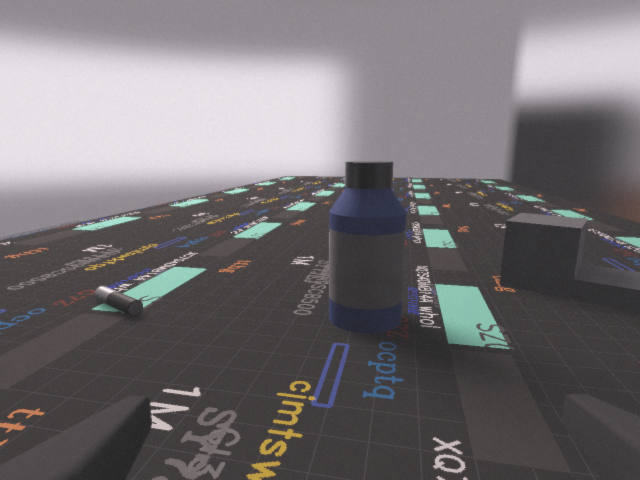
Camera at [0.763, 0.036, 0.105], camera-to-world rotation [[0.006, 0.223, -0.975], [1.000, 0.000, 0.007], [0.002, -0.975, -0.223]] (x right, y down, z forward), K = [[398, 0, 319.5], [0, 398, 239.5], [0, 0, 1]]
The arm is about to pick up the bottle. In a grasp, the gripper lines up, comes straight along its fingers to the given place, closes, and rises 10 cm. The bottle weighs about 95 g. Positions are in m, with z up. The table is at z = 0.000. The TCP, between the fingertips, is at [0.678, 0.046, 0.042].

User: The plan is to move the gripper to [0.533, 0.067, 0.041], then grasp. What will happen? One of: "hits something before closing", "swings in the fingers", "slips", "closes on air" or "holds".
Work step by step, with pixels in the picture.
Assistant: Open fingertips: [284, 257] and [452, 257]
Their height above the table: 0.041 m
Way in: clear.
The fingers overlap it by 0.017 m from their tips.
Width at the pads: 0.043 m
Once gripped, the pads press on it about 15° from head-on.
Weight: about 95 g
Center of mass: [366, 253]
The pads can hold that.
Answer: holds

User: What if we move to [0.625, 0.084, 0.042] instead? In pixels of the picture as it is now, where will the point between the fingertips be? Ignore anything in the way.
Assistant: [444, 320]

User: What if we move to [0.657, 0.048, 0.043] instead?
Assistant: [356, 361]
